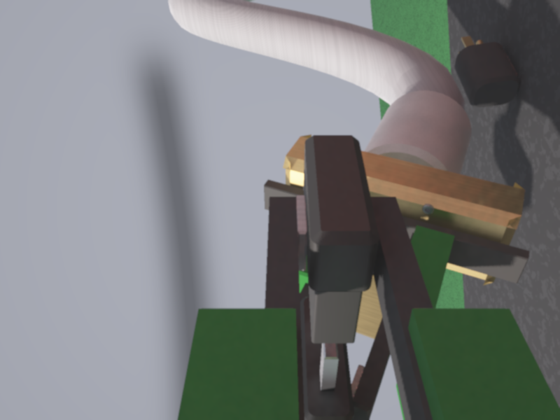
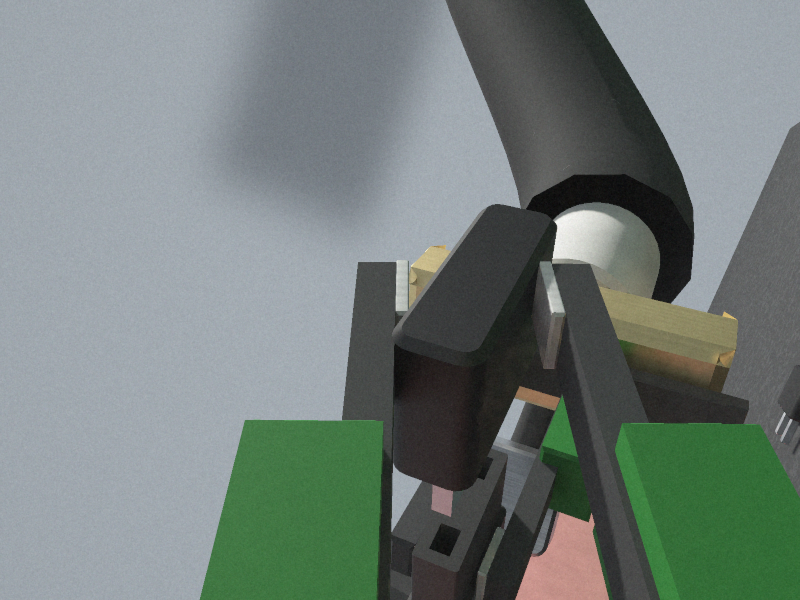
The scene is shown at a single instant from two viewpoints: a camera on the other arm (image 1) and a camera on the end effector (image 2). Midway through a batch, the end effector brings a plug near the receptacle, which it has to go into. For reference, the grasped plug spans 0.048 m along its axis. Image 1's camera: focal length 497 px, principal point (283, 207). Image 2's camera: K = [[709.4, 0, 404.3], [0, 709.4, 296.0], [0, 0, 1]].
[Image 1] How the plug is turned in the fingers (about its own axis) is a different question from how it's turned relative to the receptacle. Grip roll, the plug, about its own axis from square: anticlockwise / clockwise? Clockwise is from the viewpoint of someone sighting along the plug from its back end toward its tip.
Clockwise
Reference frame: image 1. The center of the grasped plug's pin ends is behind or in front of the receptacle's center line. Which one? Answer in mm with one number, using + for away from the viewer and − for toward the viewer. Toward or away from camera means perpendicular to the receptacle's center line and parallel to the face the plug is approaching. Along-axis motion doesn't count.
4
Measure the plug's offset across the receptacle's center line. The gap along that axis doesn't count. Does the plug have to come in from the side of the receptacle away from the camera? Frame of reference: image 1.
Yes
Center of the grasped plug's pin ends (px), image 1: (327, 315)
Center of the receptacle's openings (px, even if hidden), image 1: (328, 287)
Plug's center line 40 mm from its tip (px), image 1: (321, 385)
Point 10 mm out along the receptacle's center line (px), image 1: (326, 310)
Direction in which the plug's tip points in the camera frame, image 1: [0.00, -0.75, -0.66]
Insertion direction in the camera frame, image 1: [0.00, -0.76, -0.66]
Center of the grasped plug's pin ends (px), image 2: (466, 462)
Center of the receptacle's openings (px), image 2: (463, 500)
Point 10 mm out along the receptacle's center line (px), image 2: (465, 471)
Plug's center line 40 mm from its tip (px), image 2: (480, 307)
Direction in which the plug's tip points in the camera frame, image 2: [-0.01, 0.80, 0.59]
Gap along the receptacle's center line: 17 mm
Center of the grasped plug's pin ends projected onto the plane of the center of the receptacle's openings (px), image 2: (462, 515)
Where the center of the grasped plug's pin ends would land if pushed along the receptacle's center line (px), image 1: (331, 276)
